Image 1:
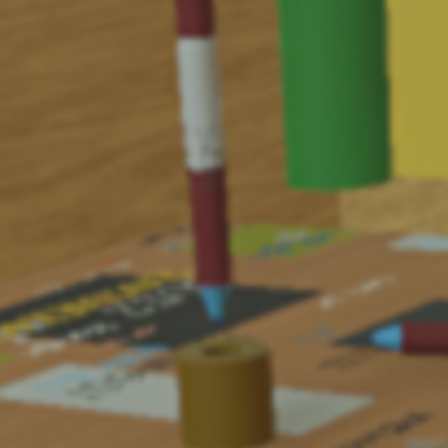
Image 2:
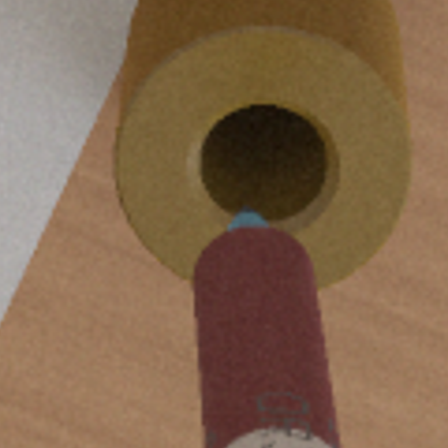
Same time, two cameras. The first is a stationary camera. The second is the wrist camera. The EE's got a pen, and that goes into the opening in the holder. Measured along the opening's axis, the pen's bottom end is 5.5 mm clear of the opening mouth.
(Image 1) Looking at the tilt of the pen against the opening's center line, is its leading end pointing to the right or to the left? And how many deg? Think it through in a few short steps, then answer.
Leading end at (218, 328)
50 mm back along its center line: (204, 142)
If it were straight, that would be at (207, 140)
The difference has a component of 2.5 px to the left
At about 3.77 px/mm, that's 2.5 / 3.77 = 0.7 mm
Its tail end leans asin(0.7 / 50) = 1° that way, so its leading end points to the right
Final answer: 1° right

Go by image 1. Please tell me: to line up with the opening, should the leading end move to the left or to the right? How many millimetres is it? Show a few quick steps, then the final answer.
Leading end at (218, 328), opening at (223, 349)
Gap along the axis ≈ 5.5 mm
Pushed straight in, it lands at (219, 348)
Its miss has a component of 3.8 px to the left
Scale that way ≈ 3.64 px/mm
Offset = 3.8 / 3.64 = 1.0 mm
Final answer: 1.0 mm right

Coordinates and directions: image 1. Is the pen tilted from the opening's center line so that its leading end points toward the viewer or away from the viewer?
away
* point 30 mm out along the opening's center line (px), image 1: (216, 238)
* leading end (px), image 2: (246, 211)
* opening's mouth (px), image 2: (263, 169)
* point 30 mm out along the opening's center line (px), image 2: (262, 336)
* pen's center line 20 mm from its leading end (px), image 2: (258, 323)
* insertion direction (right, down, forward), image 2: [-0.01, -0.59, 0.81]
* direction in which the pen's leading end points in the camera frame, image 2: [-0.07, -0.59, 0.80]
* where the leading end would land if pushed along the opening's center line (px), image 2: (246, 183)

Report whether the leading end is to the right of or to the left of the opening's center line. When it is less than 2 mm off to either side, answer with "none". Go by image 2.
none

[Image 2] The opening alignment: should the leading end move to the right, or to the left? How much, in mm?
1.5 mm right
